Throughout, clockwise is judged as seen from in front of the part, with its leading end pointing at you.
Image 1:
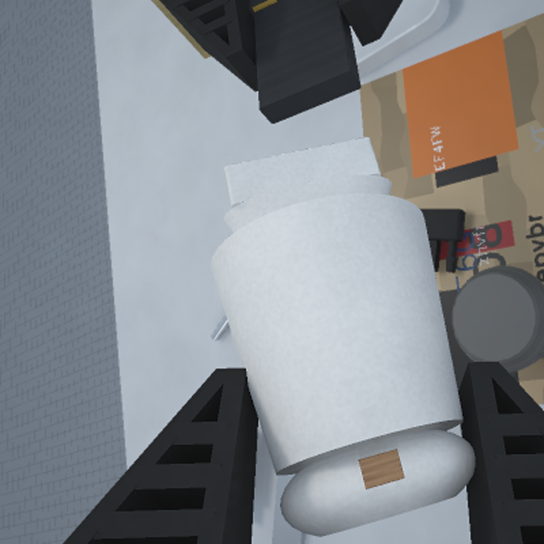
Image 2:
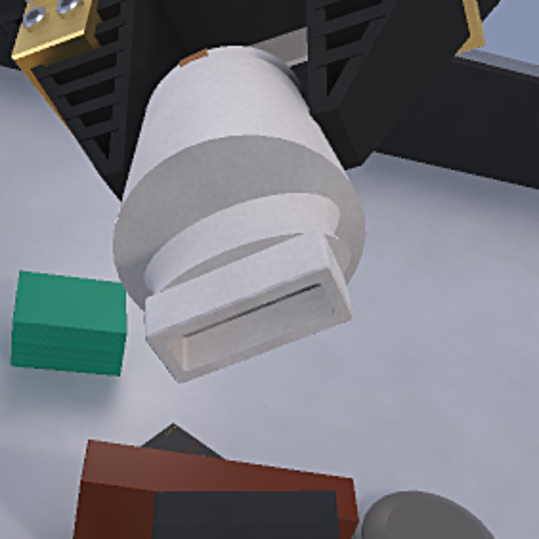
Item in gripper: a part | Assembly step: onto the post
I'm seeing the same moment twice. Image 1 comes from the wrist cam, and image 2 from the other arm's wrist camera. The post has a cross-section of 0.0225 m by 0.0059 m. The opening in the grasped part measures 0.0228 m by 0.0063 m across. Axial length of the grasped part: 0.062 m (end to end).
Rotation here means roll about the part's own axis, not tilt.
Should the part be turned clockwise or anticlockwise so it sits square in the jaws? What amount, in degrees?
1 degree clockwise

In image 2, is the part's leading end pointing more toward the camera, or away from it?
toward
